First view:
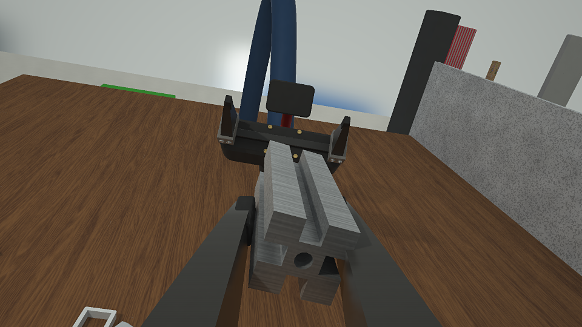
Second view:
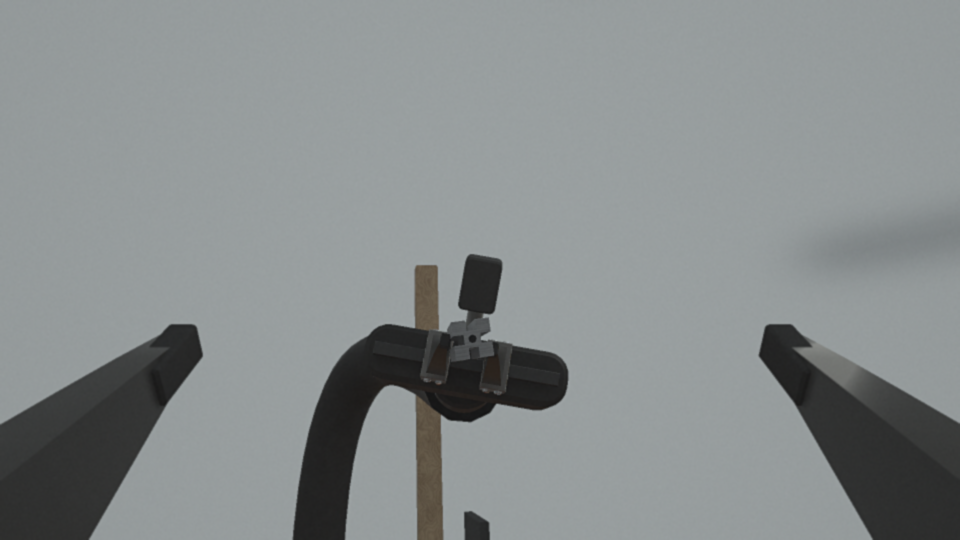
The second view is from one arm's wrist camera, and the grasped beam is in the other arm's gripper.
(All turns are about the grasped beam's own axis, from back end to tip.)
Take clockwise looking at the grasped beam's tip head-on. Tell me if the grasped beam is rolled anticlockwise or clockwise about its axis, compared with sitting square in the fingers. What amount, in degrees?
anticlockwise, 18 degrees
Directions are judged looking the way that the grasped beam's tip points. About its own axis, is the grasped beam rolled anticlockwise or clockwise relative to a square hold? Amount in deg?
clockwise, 18 degrees
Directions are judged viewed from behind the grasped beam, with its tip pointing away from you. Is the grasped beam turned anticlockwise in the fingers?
no
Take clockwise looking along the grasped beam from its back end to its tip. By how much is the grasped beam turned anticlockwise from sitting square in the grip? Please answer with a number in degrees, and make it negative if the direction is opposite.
-18
